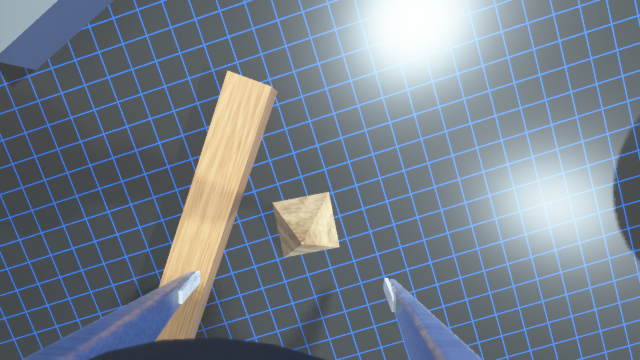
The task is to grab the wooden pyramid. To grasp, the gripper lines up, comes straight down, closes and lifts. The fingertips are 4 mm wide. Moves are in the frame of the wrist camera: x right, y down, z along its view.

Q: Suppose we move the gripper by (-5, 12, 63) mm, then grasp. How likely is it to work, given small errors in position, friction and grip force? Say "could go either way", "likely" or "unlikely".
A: unlikely

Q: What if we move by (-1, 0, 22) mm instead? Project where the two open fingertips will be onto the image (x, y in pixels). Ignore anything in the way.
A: (216, 262) and (372, 268)

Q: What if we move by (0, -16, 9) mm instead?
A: (207, 228) and (379, 234)

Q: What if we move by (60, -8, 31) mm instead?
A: (357, 239) and (506, 245)

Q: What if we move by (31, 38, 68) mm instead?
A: (298, 313) and (419, 318)

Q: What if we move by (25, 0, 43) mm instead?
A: (282, 252) and (420, 258)

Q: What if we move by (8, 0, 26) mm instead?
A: (238, 260) and (391, 266)

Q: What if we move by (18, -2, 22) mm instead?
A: (259, 258) and (416, 264)

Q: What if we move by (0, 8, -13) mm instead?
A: (187, 312) and (390, 320)
